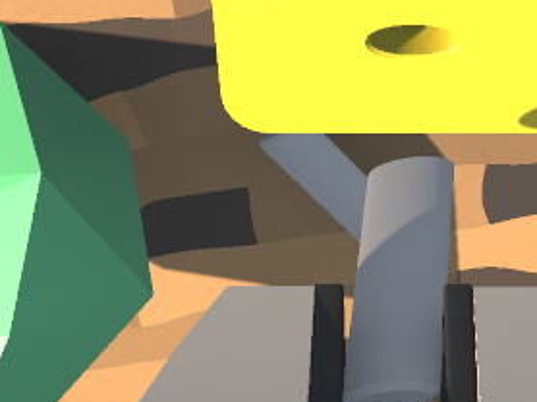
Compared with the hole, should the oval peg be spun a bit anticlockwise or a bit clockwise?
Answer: clockwise
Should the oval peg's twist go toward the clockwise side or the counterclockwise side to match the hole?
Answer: clockwise
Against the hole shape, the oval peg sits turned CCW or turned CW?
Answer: CCW
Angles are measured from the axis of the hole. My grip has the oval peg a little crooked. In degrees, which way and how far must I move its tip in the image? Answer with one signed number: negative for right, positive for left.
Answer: 4°
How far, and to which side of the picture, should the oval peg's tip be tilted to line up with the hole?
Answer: 4° to the left
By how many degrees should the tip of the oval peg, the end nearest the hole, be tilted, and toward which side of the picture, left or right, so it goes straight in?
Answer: 4° to the left
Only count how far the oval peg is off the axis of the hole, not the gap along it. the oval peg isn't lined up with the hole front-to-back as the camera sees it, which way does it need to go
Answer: forward, toward the camera
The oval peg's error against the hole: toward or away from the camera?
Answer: Away
